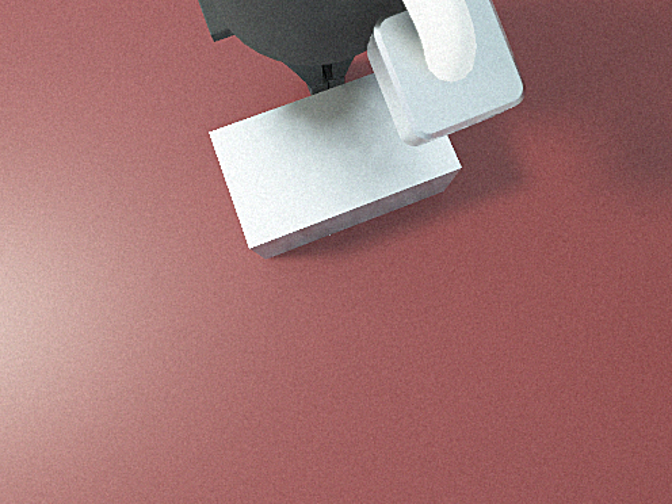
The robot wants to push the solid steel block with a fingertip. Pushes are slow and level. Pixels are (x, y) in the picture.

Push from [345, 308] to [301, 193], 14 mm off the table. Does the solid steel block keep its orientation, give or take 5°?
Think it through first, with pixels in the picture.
In the picture, it goes mostly up.
The center of mass is at [335, 164]. Projected to the push's height, it's at [336, 169].
The push's line passes left of the center of mass.
Pushing up, left of the center of mass, turns it clockwise.
Answer: No.
